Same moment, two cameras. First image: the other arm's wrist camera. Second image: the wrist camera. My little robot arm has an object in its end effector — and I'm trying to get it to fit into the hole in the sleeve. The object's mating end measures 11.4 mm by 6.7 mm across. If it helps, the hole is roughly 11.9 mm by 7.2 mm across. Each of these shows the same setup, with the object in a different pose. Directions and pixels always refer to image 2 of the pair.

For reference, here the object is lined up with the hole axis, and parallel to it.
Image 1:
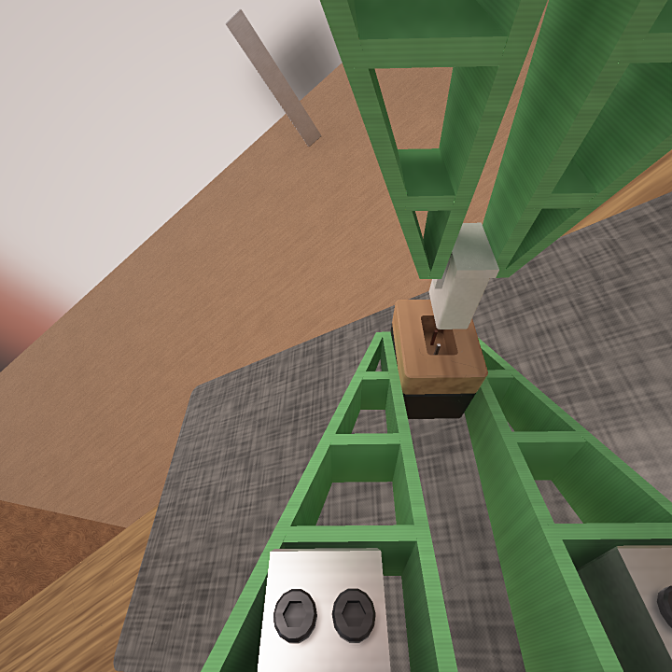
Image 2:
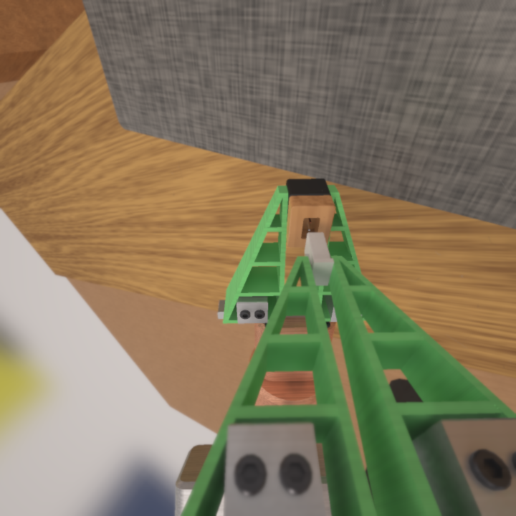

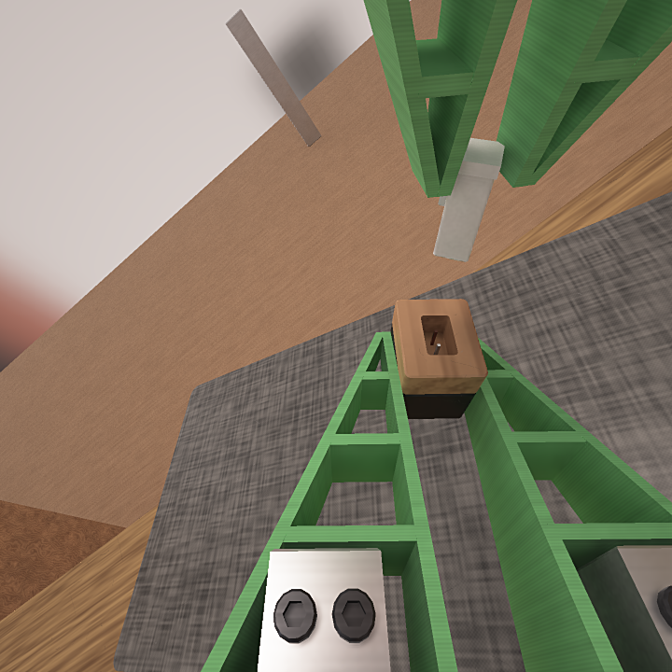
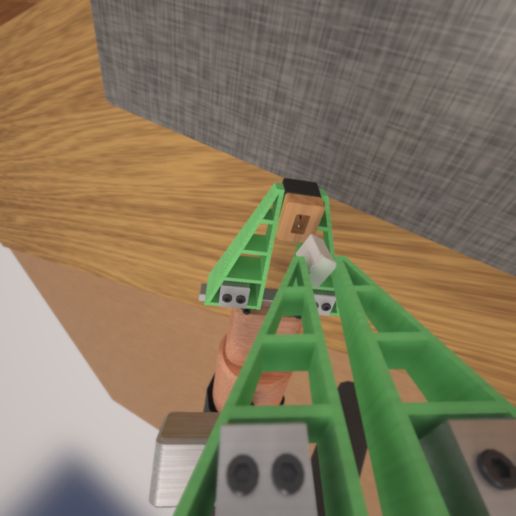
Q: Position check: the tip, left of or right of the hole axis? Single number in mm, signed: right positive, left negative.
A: 1.9
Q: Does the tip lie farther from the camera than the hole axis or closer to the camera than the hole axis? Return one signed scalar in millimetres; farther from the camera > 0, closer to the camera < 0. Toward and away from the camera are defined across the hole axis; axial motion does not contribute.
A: -5.4
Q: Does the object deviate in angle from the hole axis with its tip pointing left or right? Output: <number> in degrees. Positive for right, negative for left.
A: -6
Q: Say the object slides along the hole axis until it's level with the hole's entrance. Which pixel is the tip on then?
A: [302, 215]
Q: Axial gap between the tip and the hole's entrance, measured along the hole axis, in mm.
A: 22.3 mm

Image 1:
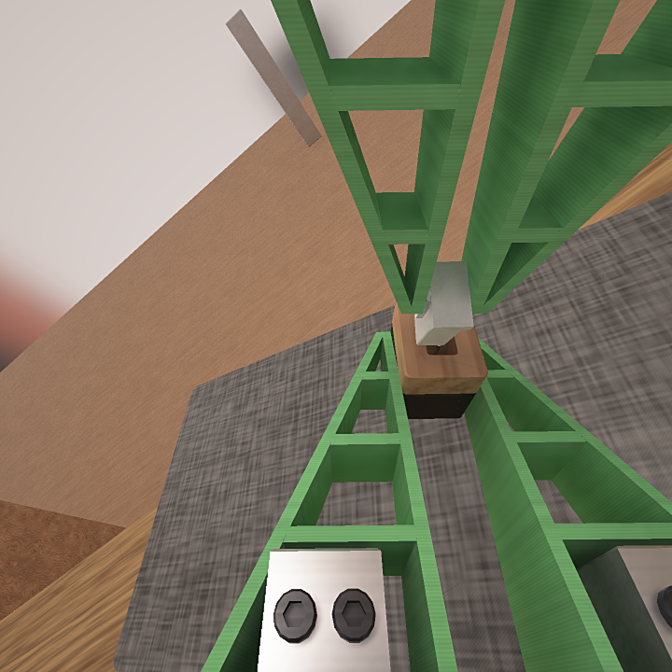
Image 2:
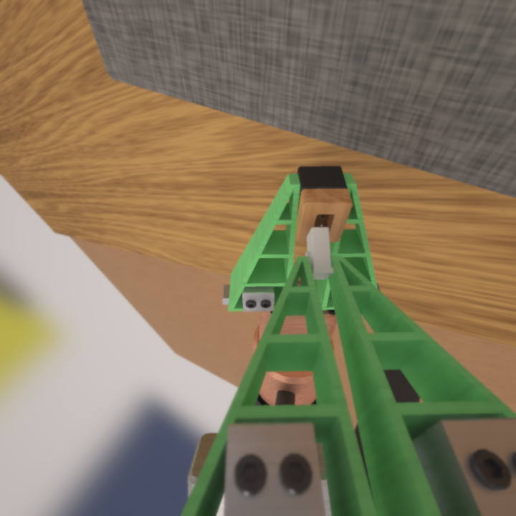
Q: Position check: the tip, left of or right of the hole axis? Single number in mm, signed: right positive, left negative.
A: -2.8
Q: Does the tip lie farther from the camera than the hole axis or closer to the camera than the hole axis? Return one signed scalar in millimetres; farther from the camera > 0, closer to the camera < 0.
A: -1.4
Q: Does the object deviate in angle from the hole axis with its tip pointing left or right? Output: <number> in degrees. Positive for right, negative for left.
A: 7
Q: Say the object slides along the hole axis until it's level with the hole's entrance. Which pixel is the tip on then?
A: [315, 224]
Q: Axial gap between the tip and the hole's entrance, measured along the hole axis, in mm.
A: 4.4 mm

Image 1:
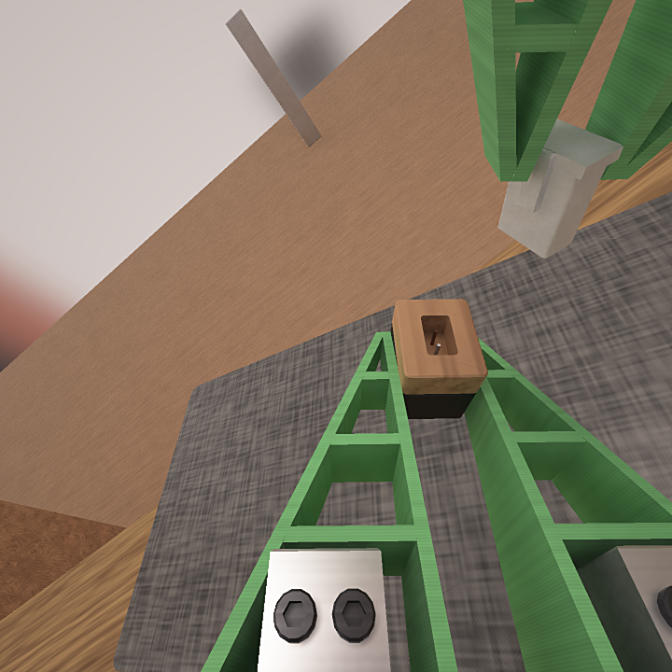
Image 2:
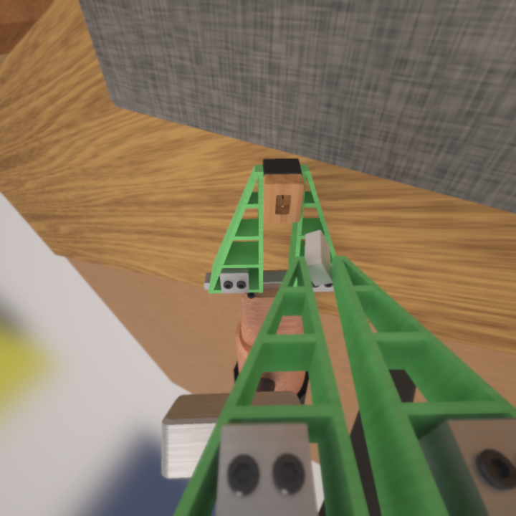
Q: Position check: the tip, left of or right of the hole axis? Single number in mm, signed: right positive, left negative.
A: 12.4
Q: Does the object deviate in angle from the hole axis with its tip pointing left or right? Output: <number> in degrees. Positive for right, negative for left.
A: 8
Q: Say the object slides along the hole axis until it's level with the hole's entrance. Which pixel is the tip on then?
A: [308, 200]
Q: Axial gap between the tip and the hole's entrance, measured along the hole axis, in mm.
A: 27.0 mm

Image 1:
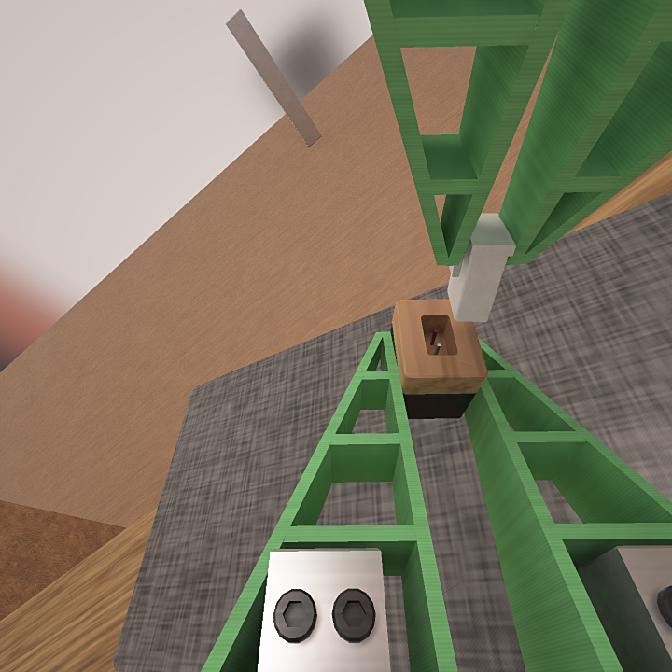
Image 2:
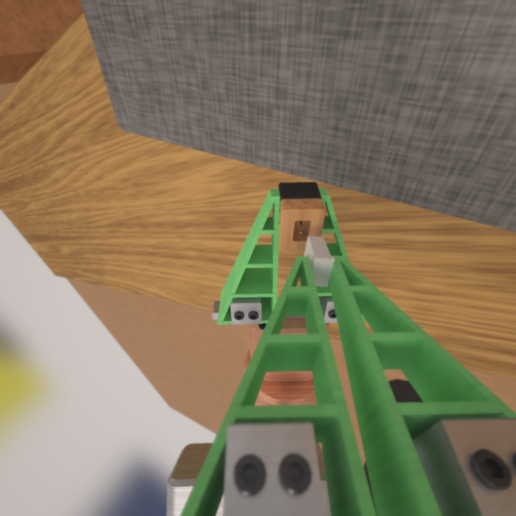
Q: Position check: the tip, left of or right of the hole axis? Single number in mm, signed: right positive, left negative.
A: 3.4
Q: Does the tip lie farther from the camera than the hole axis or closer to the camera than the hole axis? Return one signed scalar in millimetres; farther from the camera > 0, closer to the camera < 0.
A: 1.2
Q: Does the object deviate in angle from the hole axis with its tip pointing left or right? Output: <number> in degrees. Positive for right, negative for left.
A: -2
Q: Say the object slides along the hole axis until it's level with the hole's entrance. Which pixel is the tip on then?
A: [309, 231]
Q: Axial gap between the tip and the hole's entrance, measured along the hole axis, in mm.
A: 10.7 mm
